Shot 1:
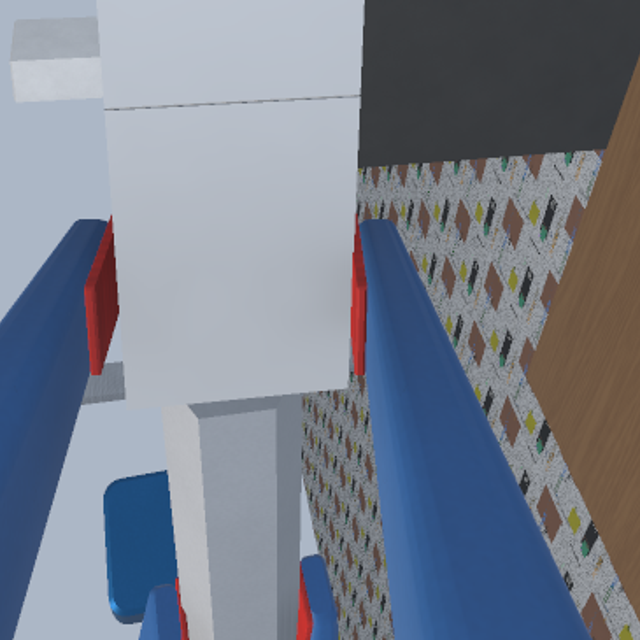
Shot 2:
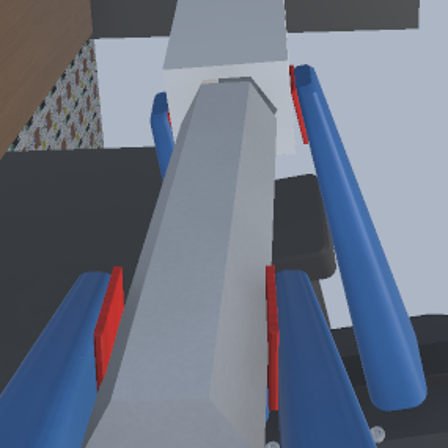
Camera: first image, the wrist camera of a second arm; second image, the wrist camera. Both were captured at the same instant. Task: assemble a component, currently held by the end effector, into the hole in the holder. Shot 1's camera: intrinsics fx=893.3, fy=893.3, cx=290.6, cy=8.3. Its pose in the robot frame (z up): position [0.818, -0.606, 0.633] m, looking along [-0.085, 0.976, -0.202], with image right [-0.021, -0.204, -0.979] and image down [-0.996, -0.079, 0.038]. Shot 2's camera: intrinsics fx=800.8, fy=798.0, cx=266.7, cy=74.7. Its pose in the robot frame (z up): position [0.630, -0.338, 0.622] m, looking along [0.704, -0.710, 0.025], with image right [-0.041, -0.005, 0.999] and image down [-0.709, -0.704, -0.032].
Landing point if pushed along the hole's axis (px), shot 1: [230, 320]
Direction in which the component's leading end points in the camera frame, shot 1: [0.01, -0.87, -0.49]
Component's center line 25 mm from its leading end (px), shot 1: [235, 460]

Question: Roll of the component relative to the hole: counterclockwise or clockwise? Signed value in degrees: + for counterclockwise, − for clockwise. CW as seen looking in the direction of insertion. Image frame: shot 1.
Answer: -1
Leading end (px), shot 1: [231, 357]
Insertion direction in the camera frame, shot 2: [-0.01, -0.48, 0.88]
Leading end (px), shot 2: [228, 121]
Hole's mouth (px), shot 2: [230, 113]
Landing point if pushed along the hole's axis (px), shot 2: [229, 105]

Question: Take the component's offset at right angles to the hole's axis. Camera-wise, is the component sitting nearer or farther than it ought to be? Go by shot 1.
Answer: farther
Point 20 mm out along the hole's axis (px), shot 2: [228, 161]

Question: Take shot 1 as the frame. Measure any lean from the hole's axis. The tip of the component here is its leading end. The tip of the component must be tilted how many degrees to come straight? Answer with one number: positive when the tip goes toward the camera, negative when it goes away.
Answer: -8°

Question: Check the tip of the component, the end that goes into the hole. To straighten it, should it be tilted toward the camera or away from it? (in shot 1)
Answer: Away from it

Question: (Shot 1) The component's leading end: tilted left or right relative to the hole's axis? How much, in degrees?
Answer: 1° left
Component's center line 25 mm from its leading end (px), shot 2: [220, 171]
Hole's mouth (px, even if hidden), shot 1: [231, 330]
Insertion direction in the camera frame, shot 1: [0.01, -0.93, -0.36]

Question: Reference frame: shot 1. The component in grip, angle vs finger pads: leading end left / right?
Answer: Left
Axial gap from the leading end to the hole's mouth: 7.1 mm
